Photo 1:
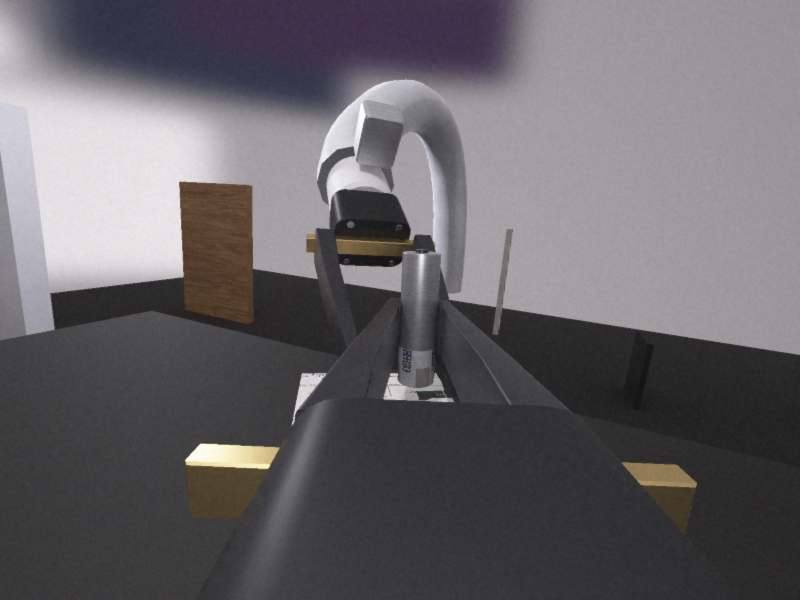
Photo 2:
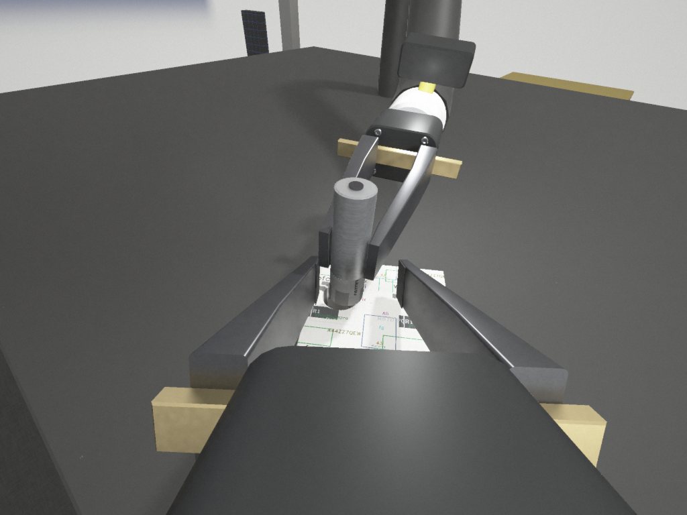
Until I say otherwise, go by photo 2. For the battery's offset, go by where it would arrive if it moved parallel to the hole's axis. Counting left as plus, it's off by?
-3.1 mm
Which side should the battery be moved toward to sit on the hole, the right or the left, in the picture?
left
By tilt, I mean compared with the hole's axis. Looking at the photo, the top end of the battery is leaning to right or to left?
right
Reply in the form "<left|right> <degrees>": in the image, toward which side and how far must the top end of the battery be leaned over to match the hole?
left 2
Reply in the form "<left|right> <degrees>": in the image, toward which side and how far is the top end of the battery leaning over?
right 2
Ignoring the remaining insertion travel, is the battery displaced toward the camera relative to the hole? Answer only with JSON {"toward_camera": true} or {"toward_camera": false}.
{"toward_camera": true}
